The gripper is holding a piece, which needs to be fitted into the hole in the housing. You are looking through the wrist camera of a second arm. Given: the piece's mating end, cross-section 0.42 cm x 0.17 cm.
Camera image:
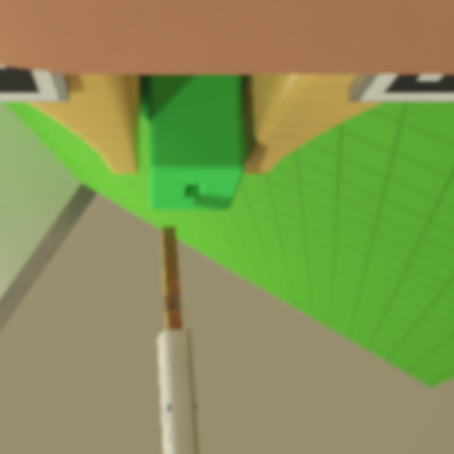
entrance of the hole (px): (193, 192)
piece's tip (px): (167, 230)
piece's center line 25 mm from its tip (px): (179, 431)
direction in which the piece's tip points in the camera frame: [-0.05, -0.97, 0.24]
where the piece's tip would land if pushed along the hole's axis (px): (167, 194)
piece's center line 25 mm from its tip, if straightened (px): (169, 432)
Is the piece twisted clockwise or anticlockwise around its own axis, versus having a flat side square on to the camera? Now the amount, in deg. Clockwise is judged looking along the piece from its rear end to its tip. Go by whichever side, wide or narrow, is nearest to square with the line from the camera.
Can't tell exactly from this view: probably between 18° clockwise and 13° anticlockwise. A closer look or another angle would help.
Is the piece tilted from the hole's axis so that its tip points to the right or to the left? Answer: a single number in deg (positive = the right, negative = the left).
-3
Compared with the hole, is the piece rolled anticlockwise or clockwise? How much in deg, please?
Hard to tell from this view: somewhere between 18° clockwise and 13° anticlockwise. I'd look again from closer, or from another side.
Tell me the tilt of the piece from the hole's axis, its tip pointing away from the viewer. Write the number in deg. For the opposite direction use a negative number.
-1
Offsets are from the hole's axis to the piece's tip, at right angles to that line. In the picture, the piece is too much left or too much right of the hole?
Too much left
